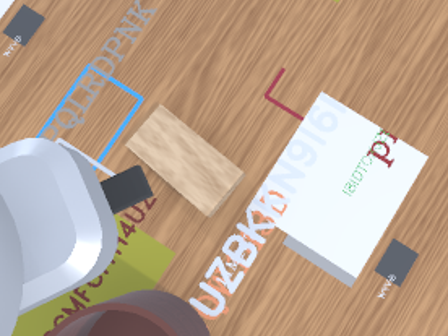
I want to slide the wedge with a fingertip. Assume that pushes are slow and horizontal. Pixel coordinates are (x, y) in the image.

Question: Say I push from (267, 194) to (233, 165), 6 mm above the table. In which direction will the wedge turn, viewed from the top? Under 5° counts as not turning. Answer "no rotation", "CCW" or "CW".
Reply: CCW
